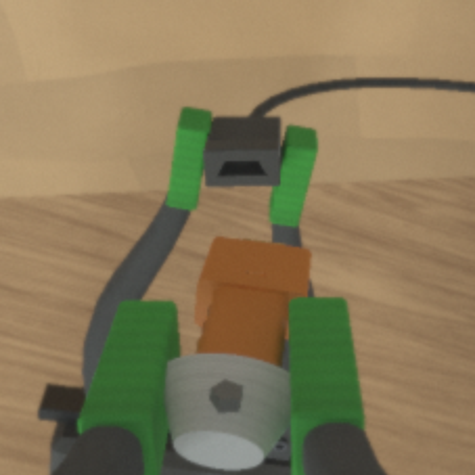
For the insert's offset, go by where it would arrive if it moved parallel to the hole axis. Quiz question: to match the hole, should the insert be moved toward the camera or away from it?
Away from it
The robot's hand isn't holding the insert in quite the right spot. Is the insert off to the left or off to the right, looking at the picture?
It's off to the right.
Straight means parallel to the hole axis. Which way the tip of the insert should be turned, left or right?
It should be turned to the left.
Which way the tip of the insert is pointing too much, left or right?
It points too much to the right.
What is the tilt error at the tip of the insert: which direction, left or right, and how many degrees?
Right, 4°
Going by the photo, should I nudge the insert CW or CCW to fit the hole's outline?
Nudge it 7° CCW.
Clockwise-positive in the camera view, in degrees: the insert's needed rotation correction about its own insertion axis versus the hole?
-7°
